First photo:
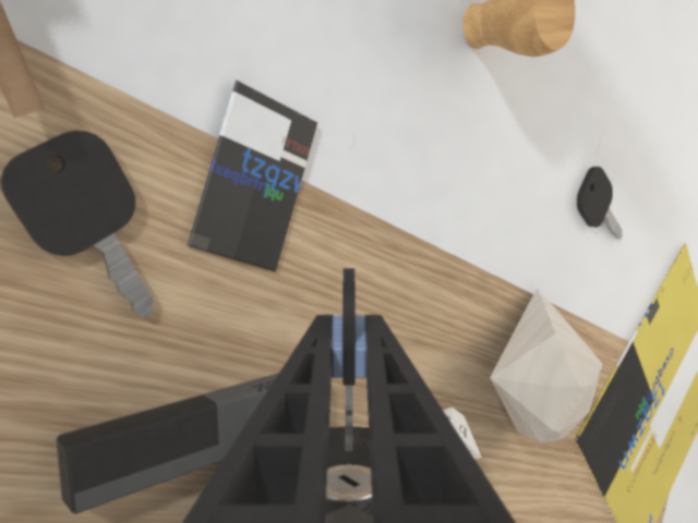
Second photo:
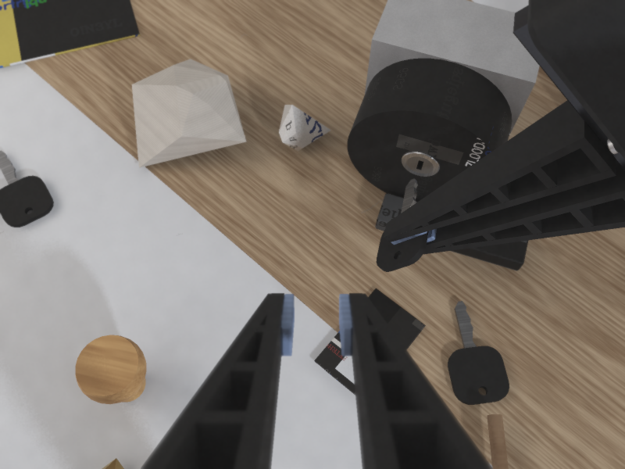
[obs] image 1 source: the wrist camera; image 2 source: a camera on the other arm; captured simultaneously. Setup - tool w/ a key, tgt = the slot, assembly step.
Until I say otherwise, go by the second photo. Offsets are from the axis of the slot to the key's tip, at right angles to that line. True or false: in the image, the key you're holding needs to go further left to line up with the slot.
False

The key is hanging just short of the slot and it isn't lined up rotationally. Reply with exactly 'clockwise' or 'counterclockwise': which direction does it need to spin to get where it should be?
counterclockwise

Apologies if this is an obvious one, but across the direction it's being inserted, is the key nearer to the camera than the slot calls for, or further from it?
further

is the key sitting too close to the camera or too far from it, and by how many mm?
too far from the camera, 0.6 mm

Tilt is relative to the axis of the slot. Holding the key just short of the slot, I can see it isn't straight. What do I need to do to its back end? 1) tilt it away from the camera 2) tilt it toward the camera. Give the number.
1

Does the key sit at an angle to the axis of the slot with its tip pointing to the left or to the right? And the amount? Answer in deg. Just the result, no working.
6° left

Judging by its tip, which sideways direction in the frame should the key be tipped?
Right

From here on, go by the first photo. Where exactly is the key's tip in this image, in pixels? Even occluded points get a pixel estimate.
(348, 448)

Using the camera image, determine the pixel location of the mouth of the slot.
(348, 480)

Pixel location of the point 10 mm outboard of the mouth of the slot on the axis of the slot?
(348, 444)

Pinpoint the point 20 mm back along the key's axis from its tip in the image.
(348, 380)

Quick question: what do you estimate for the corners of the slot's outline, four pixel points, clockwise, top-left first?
(336, 477), (343, 474), (361, 484), (354, 487)

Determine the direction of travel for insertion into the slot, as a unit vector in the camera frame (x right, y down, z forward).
[0.01, 0.99, 0.16]

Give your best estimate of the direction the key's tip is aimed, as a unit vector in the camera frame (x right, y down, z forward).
[0.00, 0.95, 0.32]

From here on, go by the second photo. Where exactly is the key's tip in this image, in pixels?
(413, 180)

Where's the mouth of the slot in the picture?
(420, 165)

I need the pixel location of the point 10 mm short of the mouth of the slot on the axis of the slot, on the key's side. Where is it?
(414, 182)

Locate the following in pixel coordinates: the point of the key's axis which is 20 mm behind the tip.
(407, 214)

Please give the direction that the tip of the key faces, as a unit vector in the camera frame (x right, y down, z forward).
[0.22, -0.81, 0.55]

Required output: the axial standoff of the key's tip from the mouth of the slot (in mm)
8.4

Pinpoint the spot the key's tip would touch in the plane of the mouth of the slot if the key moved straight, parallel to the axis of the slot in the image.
(418, 165)

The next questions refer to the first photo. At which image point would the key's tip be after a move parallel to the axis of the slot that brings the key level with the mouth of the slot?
(349, 479)
